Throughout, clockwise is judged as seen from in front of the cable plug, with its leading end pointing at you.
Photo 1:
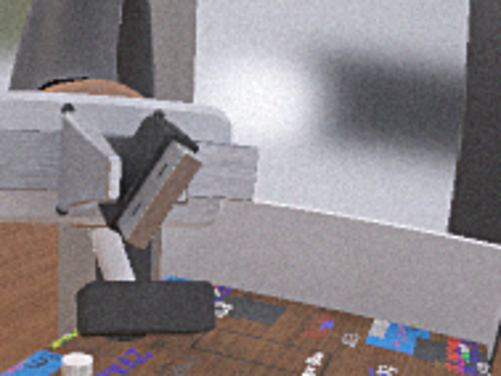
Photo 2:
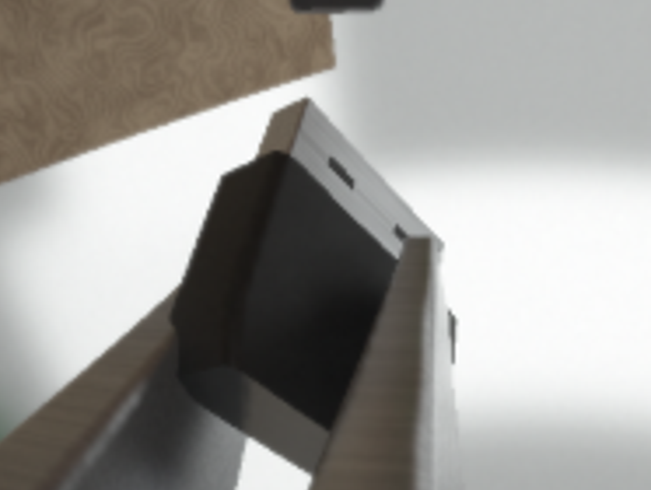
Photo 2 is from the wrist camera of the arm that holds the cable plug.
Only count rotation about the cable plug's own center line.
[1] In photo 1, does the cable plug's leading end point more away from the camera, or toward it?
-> Toward
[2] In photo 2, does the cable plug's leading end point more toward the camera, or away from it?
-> Away
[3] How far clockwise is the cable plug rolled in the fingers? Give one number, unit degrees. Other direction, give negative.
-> 26
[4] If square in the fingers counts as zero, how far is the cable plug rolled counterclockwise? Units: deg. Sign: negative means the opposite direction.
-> -26
